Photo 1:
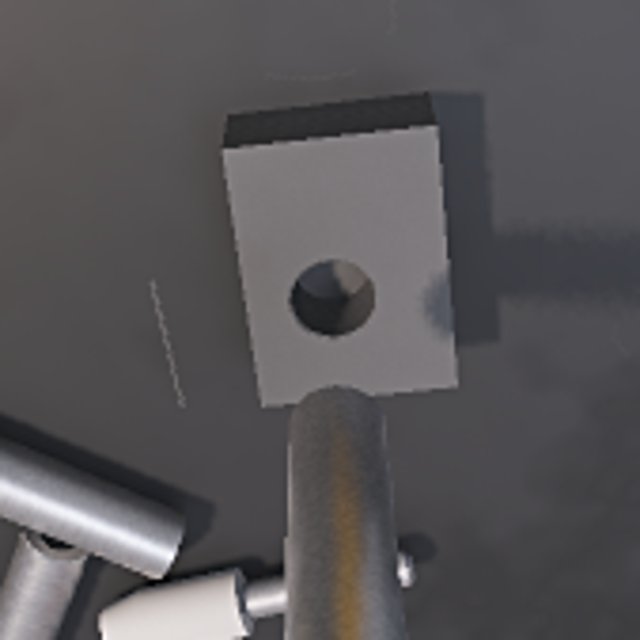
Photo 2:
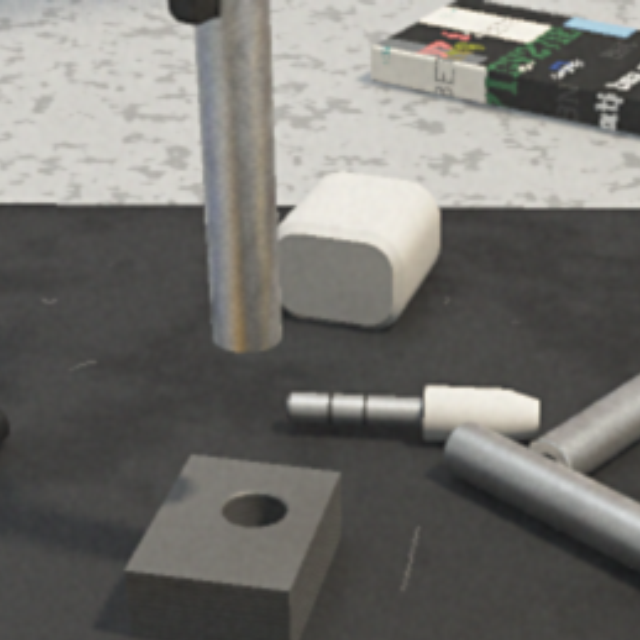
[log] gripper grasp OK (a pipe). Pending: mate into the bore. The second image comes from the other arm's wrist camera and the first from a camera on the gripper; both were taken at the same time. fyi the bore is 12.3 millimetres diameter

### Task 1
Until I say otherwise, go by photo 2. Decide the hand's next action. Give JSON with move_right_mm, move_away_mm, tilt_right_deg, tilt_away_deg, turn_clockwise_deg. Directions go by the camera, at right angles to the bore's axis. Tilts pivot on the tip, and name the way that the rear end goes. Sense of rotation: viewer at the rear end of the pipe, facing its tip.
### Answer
{"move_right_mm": -0.2, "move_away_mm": 0.1, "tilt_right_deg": 0, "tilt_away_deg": 0, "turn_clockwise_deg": 0}
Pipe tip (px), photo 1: (337, 427)
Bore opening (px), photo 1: (333, 300)
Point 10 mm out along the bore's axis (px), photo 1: (334, 332)
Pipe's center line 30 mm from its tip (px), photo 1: (343, 582)
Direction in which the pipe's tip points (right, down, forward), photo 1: [-0.01, -0.45, 0.89]
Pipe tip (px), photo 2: (247, 336)
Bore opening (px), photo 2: (254, 508)
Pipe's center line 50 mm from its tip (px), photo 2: (232, 36)
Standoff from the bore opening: 35 mm
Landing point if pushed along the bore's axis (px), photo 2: (255, 509)
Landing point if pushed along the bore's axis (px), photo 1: (332, 300)
